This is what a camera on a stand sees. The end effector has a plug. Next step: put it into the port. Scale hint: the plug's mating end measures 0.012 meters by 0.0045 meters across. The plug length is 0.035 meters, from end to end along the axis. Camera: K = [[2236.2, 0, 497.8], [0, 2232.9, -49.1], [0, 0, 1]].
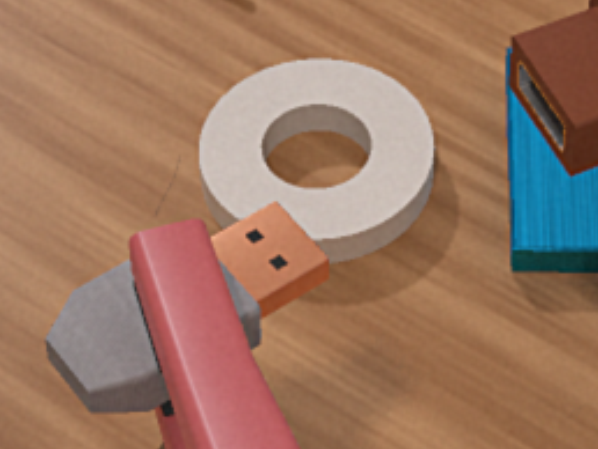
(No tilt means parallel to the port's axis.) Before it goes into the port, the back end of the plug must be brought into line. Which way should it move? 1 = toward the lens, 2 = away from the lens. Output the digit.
2
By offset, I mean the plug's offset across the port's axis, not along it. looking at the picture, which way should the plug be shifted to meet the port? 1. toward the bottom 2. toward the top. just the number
2
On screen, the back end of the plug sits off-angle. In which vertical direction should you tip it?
Up
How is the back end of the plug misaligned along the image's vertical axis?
Tilted down
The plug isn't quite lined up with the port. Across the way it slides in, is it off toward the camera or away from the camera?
away
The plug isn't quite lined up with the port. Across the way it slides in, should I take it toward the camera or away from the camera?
toward
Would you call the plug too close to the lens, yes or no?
No
